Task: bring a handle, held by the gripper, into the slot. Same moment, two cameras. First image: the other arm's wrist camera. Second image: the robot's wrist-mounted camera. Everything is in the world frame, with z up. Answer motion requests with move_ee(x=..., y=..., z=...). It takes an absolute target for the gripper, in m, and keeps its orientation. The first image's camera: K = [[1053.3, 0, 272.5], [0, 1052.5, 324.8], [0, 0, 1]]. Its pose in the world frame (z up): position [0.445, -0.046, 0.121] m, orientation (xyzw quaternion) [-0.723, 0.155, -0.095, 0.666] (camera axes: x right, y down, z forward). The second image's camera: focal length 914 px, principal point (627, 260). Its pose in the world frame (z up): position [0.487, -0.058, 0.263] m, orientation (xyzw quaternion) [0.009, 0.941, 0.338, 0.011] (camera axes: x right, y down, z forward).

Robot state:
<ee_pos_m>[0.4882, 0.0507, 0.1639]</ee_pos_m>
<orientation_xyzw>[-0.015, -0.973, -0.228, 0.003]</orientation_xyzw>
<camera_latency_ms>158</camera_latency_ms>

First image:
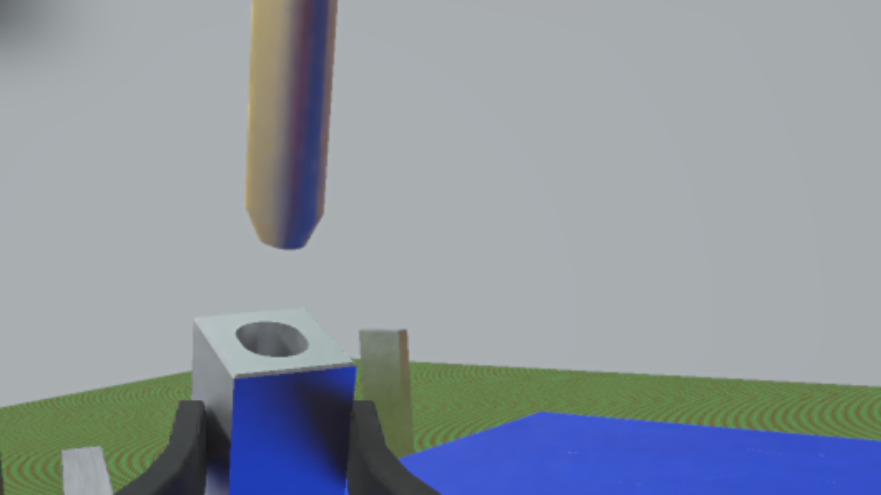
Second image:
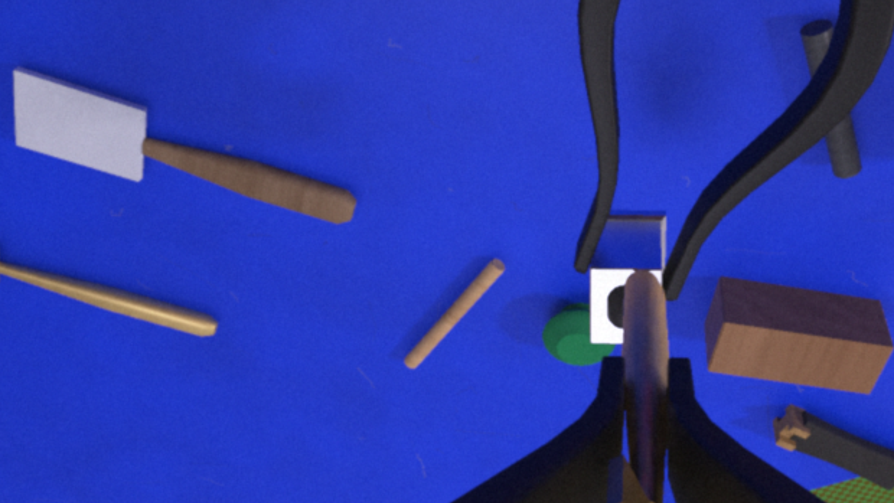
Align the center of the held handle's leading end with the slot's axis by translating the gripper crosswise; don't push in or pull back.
move_ee(x=0.4929, y=0.0630, z=0.1682)
